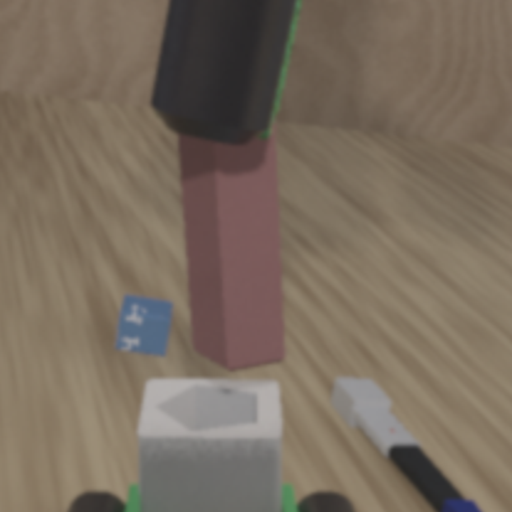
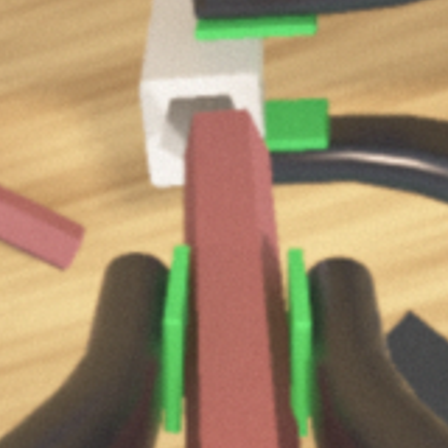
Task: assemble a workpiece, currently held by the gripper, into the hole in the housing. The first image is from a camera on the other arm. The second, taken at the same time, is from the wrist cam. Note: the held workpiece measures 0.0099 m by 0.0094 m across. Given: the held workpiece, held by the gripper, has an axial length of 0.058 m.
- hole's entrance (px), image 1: (211, 406)
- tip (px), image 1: (243, 353)
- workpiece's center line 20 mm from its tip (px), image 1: (233, 167)
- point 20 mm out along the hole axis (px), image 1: (210, 228)
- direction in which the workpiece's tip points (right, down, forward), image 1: [0.06, 0.95, 0.31]
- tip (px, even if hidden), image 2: (224, 138)
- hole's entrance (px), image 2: (203, 131)
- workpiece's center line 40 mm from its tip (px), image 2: (239, 401)
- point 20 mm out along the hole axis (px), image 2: (197, 229)
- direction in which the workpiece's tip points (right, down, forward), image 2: [-0.01, -0.42, 0.91]
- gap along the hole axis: 7 mm
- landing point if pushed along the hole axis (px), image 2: (225, 105)
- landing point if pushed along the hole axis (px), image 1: (243, 419)

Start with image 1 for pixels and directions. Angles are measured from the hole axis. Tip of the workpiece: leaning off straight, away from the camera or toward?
Away

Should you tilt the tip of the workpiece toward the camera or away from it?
toward

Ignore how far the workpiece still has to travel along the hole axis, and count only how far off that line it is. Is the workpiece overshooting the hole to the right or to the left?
right

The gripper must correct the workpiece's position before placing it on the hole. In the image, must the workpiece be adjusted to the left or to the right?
To the left

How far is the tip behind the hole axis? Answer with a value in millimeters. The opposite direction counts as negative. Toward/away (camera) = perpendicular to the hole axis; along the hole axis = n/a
-3

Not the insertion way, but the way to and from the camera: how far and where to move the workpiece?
3 mm farther from the camera

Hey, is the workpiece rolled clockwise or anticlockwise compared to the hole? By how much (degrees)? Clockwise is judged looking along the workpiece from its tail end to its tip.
anticlockwise, 1°

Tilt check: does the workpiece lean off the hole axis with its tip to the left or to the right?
right
